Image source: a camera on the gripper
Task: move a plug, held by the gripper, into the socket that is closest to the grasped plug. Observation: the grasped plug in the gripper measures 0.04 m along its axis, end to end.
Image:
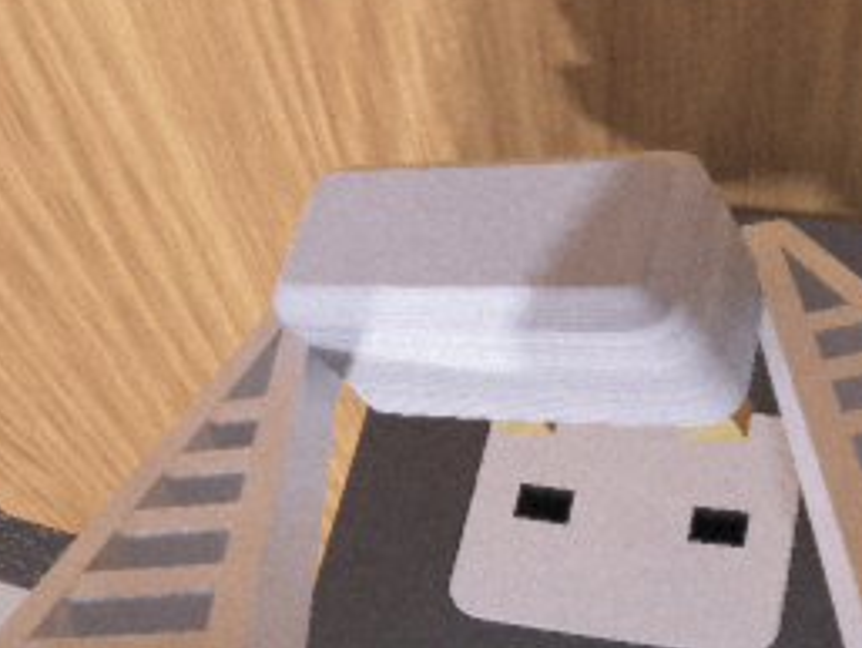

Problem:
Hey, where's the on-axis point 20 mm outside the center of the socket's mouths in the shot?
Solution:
[617, 454]
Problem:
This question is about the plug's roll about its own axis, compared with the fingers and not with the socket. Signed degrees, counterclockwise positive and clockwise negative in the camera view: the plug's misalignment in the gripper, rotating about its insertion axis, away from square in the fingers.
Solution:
-20°
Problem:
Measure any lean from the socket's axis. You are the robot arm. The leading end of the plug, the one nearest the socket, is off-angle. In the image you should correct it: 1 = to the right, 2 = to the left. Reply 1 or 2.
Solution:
2
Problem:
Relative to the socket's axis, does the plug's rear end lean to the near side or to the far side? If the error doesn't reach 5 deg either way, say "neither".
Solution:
Far side
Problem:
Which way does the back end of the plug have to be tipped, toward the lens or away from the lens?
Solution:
Toward the lens
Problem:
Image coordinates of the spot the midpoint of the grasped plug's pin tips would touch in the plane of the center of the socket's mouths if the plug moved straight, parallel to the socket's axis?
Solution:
[644, 516]
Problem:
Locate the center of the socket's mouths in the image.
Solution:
[630, 516]
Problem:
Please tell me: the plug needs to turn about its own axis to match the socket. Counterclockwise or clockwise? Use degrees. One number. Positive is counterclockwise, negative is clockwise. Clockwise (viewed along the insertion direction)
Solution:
2
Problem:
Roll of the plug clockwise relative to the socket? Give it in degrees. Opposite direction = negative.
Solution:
2
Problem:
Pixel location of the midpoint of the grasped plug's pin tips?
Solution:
[626, 422]
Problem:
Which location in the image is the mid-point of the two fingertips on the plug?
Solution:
[537, 303]
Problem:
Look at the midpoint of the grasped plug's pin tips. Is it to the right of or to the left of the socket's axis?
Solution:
Right
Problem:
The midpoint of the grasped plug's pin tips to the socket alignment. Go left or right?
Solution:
Left
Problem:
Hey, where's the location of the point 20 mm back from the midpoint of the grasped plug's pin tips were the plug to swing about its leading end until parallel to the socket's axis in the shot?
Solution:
[609, 338]
